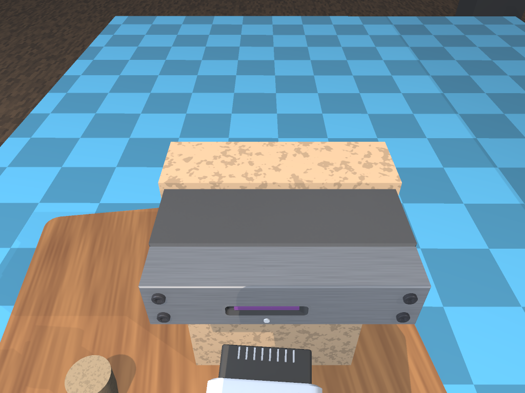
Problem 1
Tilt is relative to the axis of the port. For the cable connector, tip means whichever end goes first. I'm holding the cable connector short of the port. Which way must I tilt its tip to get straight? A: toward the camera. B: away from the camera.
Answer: B
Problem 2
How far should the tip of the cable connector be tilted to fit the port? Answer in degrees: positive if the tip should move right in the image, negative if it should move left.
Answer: -4°
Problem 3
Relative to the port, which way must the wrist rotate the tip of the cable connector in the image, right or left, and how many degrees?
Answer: Left, 4 degrees
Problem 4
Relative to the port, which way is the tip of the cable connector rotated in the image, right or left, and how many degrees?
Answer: Right, 4 degrees
